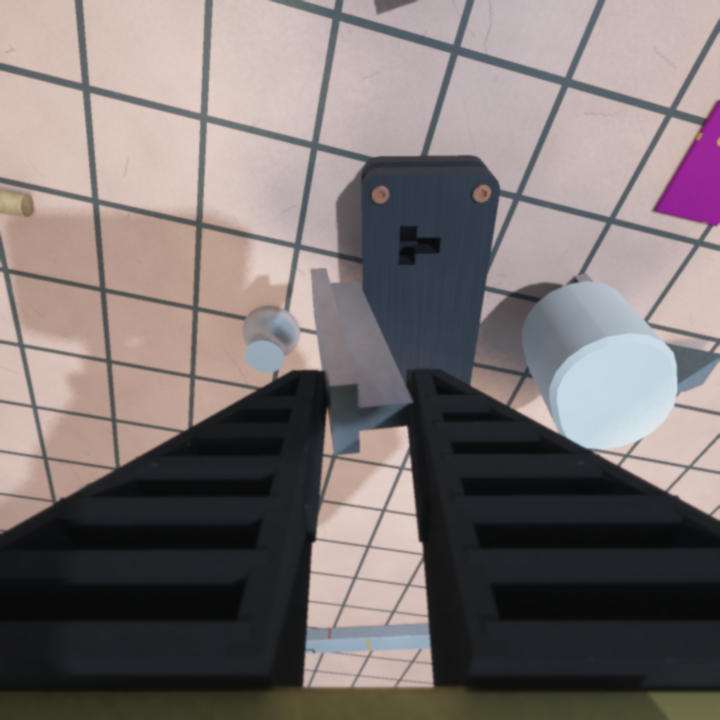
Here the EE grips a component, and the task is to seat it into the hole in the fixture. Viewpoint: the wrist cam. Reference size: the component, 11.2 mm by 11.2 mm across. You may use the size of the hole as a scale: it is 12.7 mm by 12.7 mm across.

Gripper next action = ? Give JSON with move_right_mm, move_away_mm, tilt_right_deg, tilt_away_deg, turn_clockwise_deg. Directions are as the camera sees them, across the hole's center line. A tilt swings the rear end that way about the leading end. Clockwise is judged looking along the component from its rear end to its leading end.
{"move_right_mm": 23.6, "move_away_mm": 7.3, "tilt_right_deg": -9, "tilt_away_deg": 9, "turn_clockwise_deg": 0}
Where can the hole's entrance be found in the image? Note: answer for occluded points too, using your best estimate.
[419, 245]
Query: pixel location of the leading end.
[335, 290]
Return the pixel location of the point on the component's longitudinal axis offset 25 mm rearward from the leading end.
[347, 330]
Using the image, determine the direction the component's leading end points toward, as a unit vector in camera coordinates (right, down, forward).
[-0.14, -0.44, 0.89]
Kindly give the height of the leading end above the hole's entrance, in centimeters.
3.9
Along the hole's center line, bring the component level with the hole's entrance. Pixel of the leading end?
[341, 230]
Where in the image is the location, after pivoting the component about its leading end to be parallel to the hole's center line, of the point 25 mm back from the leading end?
[329, 349]
